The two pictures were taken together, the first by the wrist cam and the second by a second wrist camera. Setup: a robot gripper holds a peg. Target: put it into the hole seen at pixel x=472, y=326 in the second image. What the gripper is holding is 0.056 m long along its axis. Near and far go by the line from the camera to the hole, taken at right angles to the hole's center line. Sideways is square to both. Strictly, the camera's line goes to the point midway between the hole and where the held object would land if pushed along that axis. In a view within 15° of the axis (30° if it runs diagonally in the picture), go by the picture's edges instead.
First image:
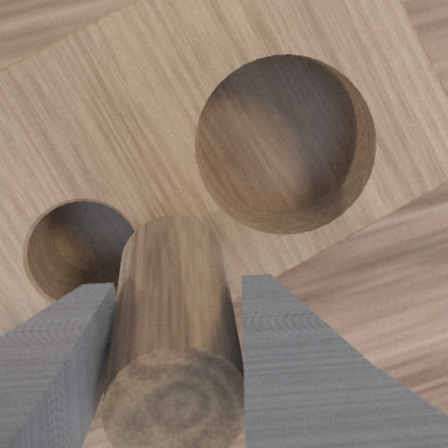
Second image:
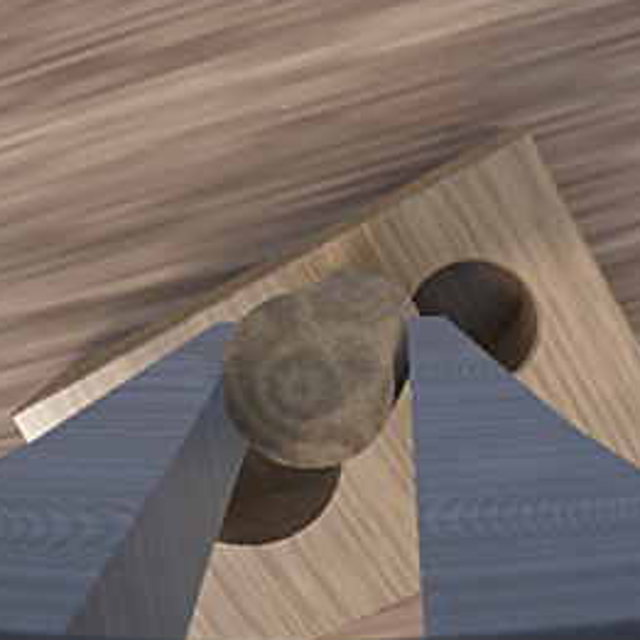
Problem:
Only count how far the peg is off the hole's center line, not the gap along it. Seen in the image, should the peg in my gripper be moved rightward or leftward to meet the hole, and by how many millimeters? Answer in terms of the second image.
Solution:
Rightward, 21.0 mm
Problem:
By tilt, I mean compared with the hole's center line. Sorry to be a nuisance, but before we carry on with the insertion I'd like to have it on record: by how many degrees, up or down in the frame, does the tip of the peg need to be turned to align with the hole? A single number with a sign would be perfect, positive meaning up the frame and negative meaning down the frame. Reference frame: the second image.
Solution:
+8.3°
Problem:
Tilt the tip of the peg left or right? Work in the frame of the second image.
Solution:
Left
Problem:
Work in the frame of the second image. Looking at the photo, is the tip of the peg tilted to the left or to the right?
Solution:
To the right.
